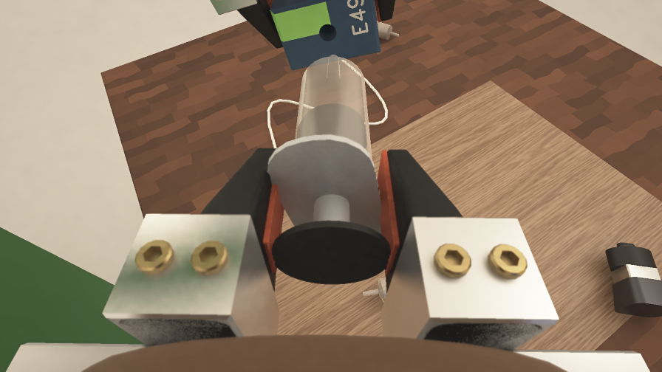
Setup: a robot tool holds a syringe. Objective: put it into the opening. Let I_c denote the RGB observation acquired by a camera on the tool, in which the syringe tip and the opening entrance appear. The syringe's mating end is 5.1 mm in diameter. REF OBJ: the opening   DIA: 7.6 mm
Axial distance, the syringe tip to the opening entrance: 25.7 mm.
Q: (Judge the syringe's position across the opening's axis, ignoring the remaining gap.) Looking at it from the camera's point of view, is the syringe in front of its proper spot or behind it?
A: front
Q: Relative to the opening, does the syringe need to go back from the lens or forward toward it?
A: Back from the lens, 2.0 mm.
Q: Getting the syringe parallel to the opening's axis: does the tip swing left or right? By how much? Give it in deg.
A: 0°
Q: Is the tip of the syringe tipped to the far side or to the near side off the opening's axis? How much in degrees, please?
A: 0°
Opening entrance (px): (327, 32)
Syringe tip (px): (333, 59)
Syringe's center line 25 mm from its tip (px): (333, 98)
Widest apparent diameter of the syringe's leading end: 11 px
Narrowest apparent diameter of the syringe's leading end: 10 px
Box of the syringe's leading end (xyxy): [328, 54, 338, 64]
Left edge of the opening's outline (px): (319, 32)
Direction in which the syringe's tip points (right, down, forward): [0.01, -0.77, 0.64]
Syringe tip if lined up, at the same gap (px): (326, 64)
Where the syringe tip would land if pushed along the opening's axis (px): (333, 28)
